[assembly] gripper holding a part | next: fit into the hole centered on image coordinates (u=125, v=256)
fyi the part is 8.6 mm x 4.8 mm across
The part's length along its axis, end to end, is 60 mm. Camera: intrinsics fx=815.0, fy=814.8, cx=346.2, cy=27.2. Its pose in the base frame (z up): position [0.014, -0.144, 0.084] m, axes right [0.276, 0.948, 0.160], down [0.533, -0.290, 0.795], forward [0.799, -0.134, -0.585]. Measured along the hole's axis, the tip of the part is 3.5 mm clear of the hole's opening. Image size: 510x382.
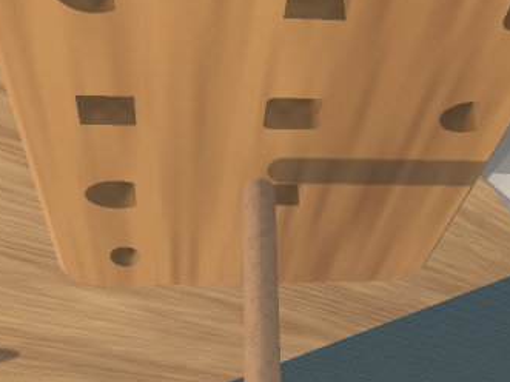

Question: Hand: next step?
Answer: Turn the part 5 degrees clockwise, as seen from its rear end. Shift the part 21.4 mm left and 34.2 mm to the far side. Then guide it straight in.
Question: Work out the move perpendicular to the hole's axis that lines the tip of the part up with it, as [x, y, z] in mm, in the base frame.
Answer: [21.3, -34.2, -1.8]
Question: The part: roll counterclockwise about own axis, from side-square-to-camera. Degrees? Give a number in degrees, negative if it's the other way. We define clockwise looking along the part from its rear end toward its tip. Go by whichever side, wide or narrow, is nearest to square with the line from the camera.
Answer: 0
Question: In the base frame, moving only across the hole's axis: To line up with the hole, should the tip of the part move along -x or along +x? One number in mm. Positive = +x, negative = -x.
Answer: 21.3
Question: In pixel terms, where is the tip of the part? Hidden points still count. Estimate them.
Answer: (259, 191)
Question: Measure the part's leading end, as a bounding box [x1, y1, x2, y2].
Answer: [243, 178, 275, 203]
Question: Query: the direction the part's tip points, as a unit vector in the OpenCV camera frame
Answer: [-0.08, -0.79, 0.60]
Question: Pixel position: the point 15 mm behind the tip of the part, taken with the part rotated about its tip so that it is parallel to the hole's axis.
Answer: (260, 288)
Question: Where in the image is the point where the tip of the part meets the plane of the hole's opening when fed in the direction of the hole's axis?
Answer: (259, 170)
